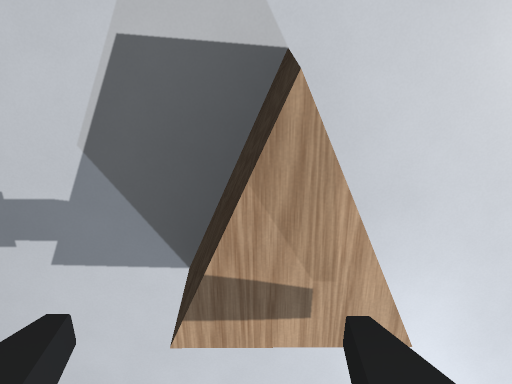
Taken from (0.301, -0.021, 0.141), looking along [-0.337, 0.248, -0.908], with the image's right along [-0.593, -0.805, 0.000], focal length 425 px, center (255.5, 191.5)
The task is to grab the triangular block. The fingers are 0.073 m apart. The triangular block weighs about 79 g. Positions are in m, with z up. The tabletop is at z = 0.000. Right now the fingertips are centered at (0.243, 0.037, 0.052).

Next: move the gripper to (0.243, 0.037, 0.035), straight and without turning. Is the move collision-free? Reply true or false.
false
